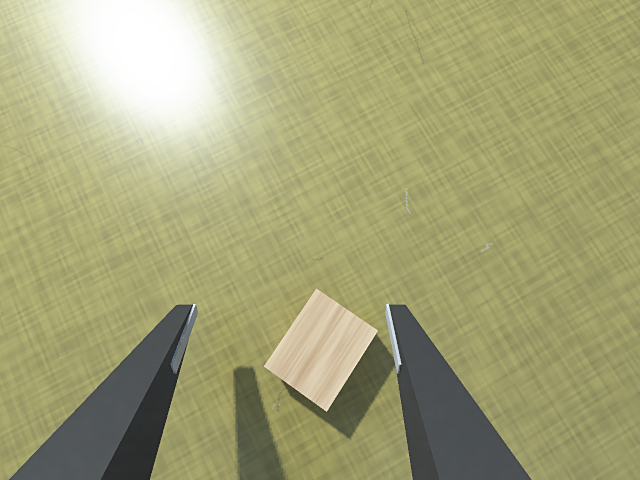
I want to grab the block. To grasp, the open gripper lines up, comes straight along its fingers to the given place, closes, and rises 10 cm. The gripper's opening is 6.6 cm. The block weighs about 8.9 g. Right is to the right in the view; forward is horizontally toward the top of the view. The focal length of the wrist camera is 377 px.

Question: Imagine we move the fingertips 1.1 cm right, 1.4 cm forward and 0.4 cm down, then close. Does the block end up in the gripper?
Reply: No.

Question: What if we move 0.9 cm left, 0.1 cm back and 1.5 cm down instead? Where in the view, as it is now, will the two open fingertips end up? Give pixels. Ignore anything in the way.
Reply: [186, 310] and [355, 309]
